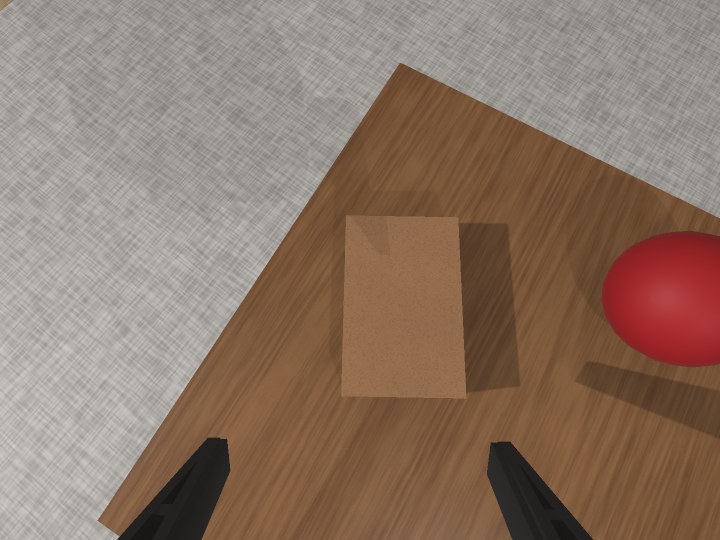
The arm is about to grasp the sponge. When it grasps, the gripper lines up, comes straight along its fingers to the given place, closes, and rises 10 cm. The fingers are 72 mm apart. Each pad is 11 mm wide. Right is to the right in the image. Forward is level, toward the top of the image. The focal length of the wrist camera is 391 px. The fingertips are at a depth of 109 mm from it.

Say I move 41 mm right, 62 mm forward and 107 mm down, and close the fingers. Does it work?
No

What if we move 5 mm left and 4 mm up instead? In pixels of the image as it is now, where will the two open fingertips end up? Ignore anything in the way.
(203, 457) and (472, 461)

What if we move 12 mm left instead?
(186, 454) and (445, 457)
